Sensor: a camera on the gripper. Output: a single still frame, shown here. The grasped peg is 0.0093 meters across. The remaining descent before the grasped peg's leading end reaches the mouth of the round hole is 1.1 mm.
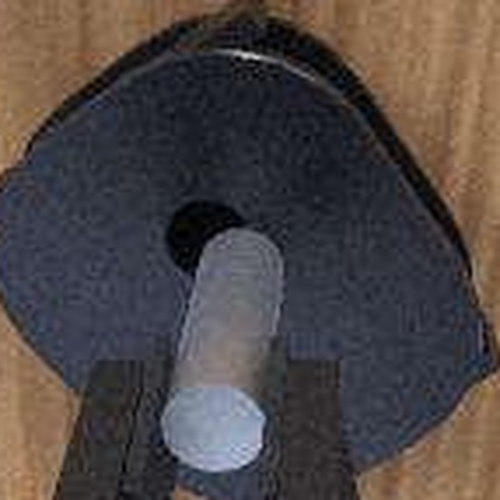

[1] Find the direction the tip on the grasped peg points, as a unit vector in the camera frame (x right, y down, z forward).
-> [0.01, -0.57, 0.82]
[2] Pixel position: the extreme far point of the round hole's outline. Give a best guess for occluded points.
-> (201, 279)
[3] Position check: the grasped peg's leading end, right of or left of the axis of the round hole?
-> Right
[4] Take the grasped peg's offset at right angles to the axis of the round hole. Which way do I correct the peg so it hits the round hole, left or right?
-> left
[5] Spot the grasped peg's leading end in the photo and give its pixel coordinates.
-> (242, 267)
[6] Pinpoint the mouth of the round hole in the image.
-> (207, 241)
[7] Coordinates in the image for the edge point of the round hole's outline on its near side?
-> (215, 201)
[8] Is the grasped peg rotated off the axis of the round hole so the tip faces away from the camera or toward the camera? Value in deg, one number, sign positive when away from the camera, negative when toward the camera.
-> 0
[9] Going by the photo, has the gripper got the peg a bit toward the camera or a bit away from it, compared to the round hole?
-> A bit away from the camera, 1.7 mm.
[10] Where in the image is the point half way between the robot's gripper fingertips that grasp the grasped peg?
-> (224, 386)
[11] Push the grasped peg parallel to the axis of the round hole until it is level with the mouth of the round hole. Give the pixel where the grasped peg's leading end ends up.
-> (242, 262)
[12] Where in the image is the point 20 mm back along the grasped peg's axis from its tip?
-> (226, 358)
